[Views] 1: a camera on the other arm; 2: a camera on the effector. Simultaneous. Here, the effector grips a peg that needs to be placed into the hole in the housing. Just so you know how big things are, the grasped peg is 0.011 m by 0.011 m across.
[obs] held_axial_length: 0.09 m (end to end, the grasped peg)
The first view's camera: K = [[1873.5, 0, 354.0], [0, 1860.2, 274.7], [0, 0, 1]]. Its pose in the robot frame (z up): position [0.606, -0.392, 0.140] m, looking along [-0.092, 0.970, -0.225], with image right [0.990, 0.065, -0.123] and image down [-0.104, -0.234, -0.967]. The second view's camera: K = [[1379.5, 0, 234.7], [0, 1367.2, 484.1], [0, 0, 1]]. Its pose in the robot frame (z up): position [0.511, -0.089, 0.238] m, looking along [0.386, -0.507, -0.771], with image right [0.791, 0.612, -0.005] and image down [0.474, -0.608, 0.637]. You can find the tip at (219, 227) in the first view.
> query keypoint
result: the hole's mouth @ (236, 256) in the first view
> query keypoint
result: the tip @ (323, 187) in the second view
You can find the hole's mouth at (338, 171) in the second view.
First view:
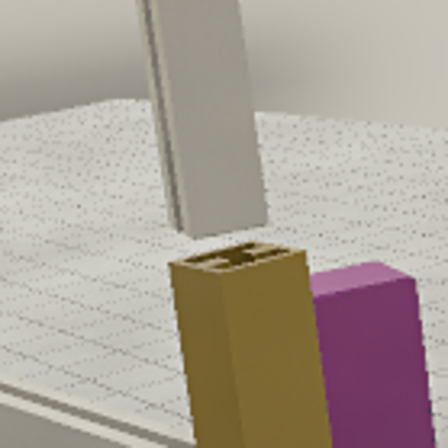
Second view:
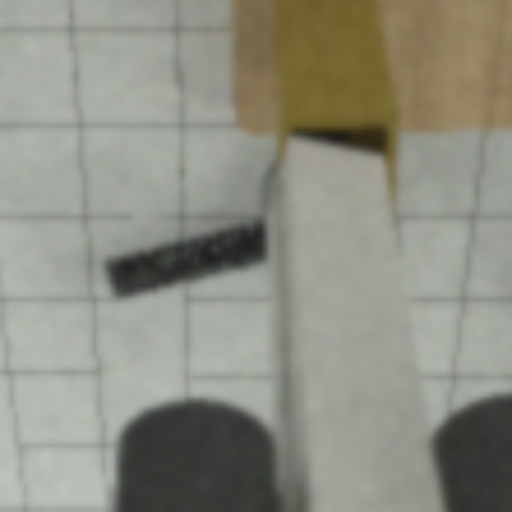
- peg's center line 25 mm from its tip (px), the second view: (334, 300)
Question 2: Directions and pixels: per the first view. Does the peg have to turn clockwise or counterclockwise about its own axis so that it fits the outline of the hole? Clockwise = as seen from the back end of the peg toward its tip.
counterclockwise
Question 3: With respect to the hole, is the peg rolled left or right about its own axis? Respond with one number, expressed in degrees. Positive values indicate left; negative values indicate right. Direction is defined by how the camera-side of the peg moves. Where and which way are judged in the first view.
14
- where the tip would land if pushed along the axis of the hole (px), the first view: (223, 259)
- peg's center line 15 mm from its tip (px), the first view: (203, 120)
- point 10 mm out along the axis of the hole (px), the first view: (226, 185)
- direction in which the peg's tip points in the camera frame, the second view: [0.01, -0.64, 0.77]
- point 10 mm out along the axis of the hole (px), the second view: (343, 211)
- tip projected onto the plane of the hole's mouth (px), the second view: (322, 170)
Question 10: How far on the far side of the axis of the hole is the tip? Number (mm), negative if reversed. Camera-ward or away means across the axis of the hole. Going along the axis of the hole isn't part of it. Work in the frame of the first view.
-0.9
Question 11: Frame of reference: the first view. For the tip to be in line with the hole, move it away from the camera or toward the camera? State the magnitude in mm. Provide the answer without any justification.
0.9 mm away
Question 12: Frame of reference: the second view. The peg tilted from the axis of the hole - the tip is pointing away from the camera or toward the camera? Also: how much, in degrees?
0°
